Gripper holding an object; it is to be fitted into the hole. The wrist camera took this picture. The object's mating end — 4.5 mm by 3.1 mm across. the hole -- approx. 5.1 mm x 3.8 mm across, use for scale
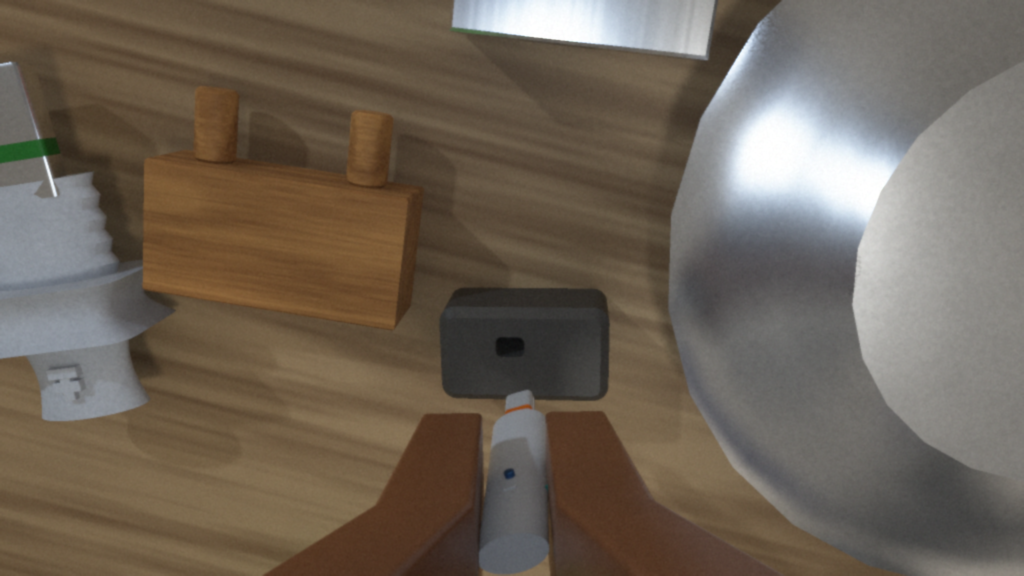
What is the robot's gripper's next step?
Tilt the object's tail end 2.8° left, pivoting on its tip. Twist it 16.8° clockwise, as seen from its tail end. Shift the object 3.6 mm left and 5.3 mm to the near side. Then push it straight in.
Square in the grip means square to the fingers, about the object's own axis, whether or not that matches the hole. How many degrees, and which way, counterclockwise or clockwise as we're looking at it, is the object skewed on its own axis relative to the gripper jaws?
16.8 degrees counterclockwise
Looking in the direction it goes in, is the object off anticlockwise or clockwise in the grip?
anticlockwise
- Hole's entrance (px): x=509, y=347
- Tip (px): x=520, y=398
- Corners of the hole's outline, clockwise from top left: x=495, y=336, x=524, y=337, x=524, y=357, x=495, y=356
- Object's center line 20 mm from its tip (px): x=518, y=454
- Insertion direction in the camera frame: [0.08, -0.27, 0.96]
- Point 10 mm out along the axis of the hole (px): x=504, y=367
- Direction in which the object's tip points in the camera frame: [0.03, -0.27, 0.96]
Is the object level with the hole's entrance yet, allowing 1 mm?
No
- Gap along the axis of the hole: 9.0 mm
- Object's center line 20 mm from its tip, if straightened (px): x=511, y=454
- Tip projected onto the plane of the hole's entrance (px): x=524, y=378
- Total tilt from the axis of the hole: 2.8°
